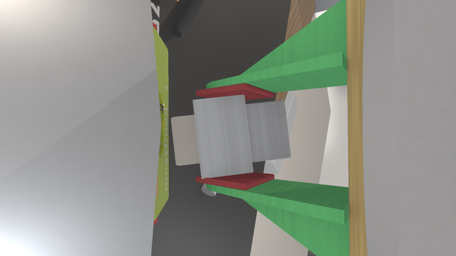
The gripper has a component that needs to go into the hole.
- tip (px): (174, 141)
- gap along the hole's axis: 1.7 mm
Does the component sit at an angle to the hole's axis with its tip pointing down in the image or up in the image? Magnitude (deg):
down, 6°
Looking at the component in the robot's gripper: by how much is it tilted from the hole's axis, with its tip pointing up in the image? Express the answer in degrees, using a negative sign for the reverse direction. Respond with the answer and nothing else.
-6
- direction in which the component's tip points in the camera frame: [-0.99, 0.11, -0.06]
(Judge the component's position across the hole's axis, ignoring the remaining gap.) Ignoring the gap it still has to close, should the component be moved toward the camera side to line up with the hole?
Yes
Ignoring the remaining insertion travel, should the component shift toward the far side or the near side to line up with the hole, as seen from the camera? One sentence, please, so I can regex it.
It should shift toward the near side.
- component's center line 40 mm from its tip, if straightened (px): (275, 140)
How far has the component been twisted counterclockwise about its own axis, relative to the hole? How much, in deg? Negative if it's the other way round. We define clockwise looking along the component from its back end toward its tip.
-2
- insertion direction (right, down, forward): [-1.00, 0.00, -0.06]
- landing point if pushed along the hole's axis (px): (169, 141)
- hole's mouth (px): (161, 124)
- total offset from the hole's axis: 15.1 mm
